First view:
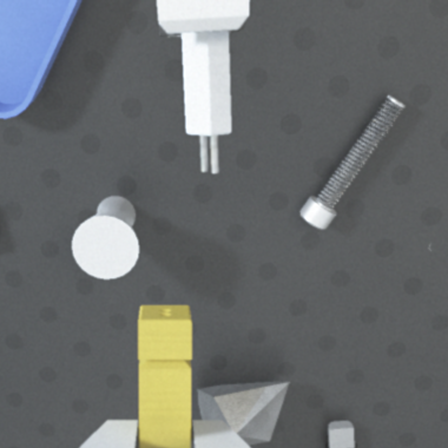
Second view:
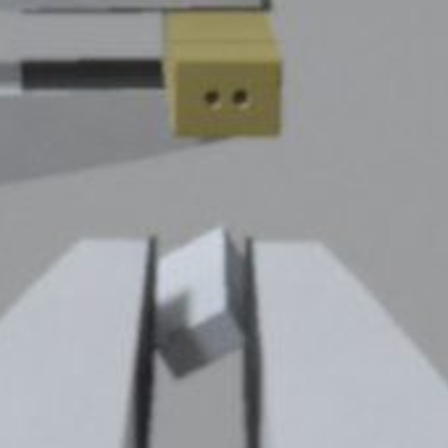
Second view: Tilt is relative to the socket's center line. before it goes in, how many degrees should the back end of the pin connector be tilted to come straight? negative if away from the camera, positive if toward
-4°
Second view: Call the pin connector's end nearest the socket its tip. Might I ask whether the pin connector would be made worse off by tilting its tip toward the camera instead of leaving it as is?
No
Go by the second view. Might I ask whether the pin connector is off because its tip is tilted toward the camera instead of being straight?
No
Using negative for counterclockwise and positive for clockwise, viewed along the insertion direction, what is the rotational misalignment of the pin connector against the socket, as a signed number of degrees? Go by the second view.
-31°
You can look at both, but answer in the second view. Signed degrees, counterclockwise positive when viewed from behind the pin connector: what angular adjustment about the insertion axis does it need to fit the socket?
-31
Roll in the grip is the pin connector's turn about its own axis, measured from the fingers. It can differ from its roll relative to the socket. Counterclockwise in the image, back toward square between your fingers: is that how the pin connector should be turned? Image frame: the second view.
No
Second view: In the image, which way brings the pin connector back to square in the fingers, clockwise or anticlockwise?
clockwise
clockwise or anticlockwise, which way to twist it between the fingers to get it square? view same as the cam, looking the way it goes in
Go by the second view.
clockwise
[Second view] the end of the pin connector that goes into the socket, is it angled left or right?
right
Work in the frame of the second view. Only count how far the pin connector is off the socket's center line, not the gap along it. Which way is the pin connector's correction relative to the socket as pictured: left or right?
Right
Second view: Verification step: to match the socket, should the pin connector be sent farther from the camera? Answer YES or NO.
NO
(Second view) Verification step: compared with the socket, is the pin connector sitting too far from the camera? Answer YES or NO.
YES
